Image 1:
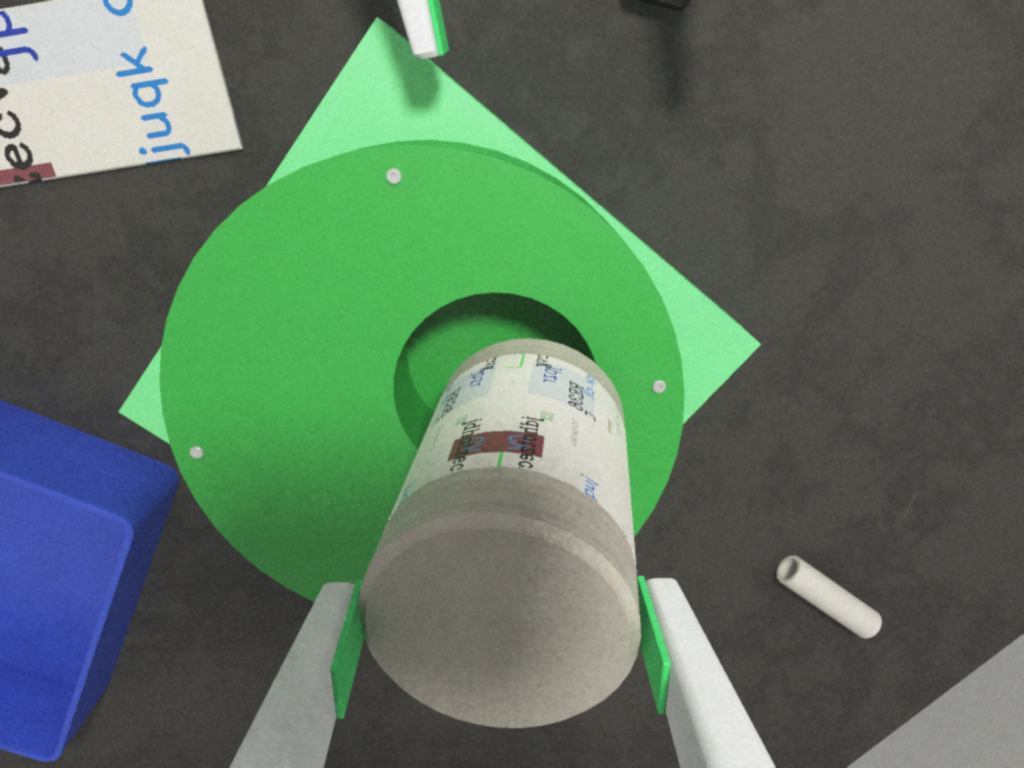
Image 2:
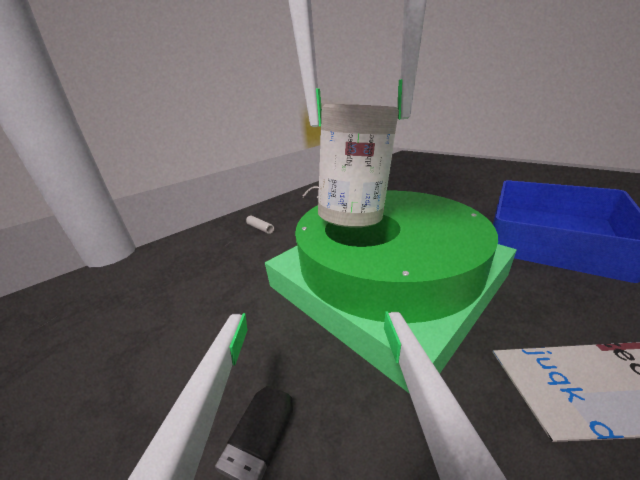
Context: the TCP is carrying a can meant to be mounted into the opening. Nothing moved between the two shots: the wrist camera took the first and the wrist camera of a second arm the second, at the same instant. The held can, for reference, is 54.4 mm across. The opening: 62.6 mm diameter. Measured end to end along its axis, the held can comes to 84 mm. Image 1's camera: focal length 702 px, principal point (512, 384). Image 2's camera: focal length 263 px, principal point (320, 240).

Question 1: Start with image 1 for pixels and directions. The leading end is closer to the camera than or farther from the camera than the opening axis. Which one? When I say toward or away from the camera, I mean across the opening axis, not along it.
Farther

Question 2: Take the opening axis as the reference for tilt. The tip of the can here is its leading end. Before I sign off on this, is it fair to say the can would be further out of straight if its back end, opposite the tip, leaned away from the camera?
Yes

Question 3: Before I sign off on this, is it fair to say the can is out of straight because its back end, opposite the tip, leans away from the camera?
Yes

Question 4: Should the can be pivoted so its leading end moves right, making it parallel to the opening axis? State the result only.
No

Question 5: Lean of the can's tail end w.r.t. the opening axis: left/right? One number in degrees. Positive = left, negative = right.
6.6
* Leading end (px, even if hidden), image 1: (531, 421)
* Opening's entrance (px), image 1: (496, 393)
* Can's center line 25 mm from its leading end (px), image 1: (523, 467)
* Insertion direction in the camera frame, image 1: [-0.01, -0.37, 0.93]
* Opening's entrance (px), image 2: (361, 227)
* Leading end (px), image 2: (349, 215)
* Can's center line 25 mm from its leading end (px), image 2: (352, 186)
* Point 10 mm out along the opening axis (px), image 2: (361, 216)
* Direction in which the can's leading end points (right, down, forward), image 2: [-0.04, 0.90, 0.44]
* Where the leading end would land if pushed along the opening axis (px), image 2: (349, 224)
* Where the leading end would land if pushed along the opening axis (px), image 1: (530, 409)
